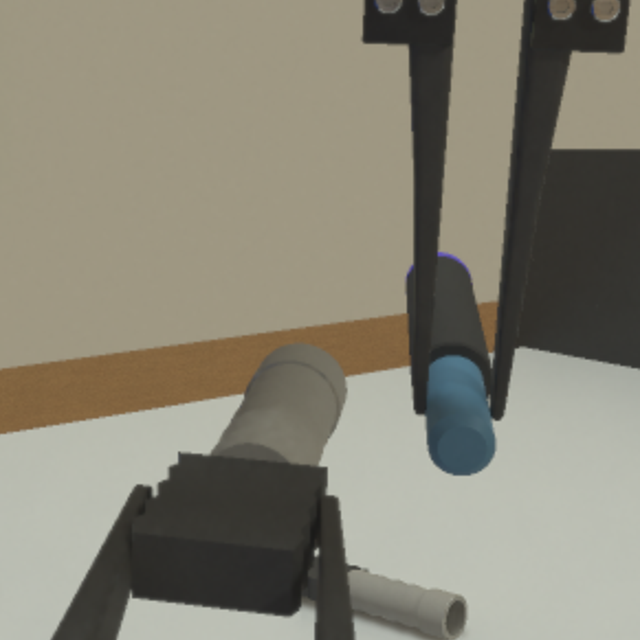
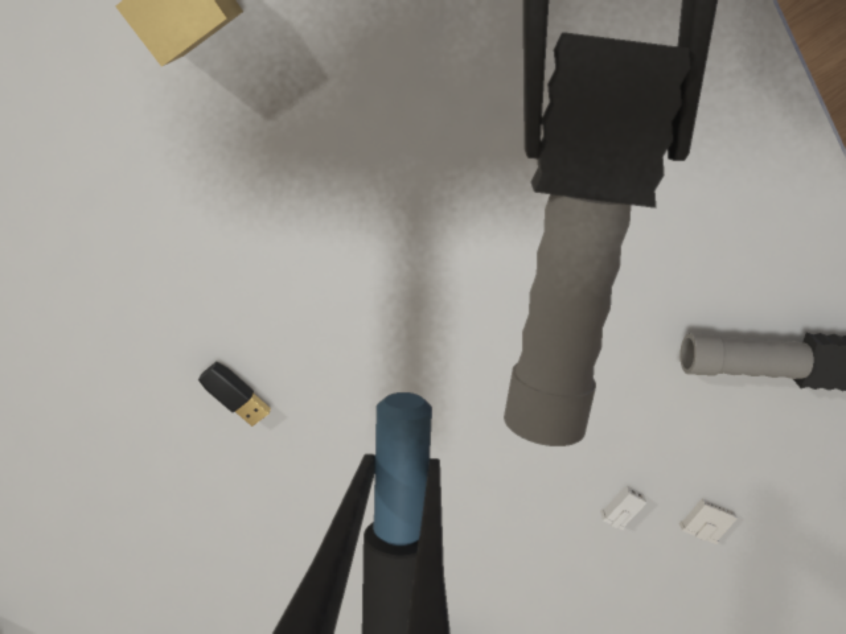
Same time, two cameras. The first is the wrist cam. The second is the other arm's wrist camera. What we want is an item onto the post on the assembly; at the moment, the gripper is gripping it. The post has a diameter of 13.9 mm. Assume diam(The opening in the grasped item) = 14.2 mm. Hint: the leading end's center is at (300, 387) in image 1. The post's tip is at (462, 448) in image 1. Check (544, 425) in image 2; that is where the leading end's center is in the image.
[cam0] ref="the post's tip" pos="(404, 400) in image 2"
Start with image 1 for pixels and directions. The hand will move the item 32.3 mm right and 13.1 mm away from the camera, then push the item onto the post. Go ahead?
Not yet. Tilt the item's back end 5° right and 3° away from the camera, pivoting on its leading end. Then make that move, and push it straight on.
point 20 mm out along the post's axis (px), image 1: (468, 493)
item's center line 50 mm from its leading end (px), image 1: (255, 482)
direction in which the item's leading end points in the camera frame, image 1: [0.17, -0.21, 0.96]
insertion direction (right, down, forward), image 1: [0.10, -0.27, 0.96]
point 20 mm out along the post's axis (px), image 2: (407, 323)
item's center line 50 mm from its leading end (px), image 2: (588, 210)
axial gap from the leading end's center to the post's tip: 1.5 mm
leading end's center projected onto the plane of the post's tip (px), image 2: (543, 431)
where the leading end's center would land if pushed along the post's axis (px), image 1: (301, 384)
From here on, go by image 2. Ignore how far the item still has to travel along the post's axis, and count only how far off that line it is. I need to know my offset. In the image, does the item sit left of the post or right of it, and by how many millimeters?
Right of it, 33.1 mm
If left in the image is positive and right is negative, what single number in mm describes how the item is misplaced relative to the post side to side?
-33.1 mm
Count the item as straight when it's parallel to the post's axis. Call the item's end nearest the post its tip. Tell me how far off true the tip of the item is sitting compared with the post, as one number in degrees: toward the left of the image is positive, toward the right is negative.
5°
